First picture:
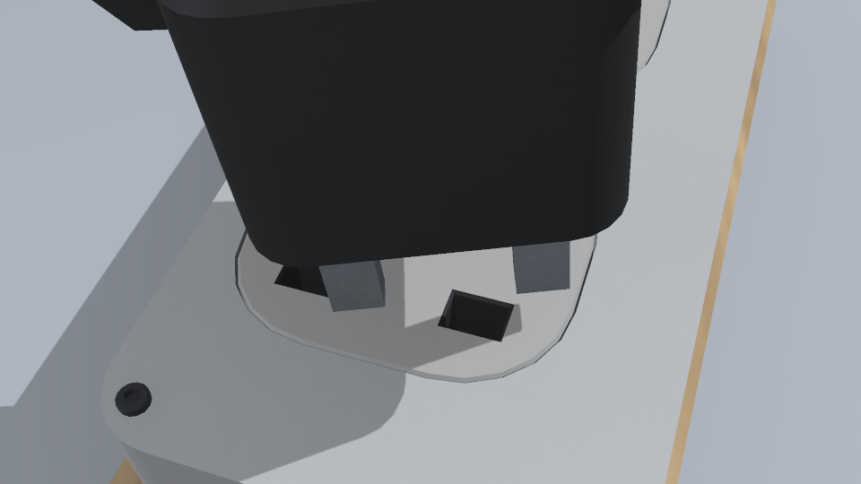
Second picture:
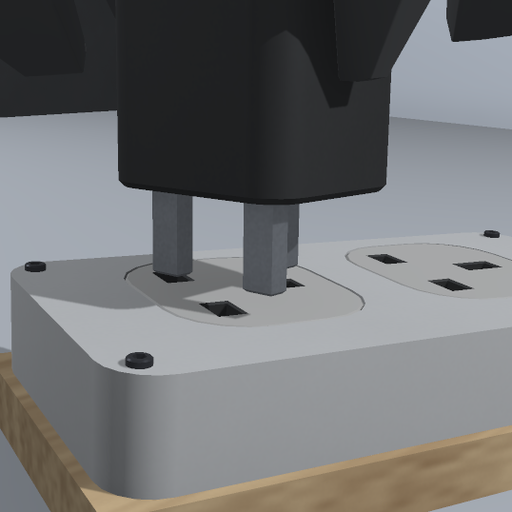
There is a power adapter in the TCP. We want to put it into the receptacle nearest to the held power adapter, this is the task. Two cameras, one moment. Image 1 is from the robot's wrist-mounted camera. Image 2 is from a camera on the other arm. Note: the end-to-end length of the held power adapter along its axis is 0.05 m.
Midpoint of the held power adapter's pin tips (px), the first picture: (446, 229)
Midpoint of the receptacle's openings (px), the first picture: (417, 237)
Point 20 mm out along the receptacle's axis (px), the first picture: (407, 127)
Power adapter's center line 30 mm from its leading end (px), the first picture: (418, 42)
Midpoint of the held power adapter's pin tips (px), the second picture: (251, 274)
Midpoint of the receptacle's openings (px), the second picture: (242, 287)
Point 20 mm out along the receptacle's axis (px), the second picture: (247, 183)
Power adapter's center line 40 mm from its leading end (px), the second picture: (254, 52)
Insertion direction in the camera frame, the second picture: [-0.06, 0.96, 0.26]
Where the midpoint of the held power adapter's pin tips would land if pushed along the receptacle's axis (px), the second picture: (250, 293)
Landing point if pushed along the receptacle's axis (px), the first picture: (447, 248)
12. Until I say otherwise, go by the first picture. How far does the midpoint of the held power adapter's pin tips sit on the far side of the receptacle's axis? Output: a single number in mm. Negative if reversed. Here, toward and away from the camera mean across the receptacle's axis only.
-2
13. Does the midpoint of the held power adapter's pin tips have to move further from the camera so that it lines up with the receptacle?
Yes
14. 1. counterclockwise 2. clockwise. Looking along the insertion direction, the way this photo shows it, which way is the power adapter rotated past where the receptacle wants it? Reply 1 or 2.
1
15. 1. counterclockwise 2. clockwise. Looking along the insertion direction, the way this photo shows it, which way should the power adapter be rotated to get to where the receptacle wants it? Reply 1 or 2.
2
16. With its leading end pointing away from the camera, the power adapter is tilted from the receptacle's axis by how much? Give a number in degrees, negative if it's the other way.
-1
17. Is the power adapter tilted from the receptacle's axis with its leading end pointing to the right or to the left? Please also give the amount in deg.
Right, 4°
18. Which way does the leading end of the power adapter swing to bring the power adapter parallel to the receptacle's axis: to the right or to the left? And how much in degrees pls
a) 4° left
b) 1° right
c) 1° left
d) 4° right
a
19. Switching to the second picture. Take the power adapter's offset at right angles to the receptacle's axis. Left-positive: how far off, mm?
-2 mm
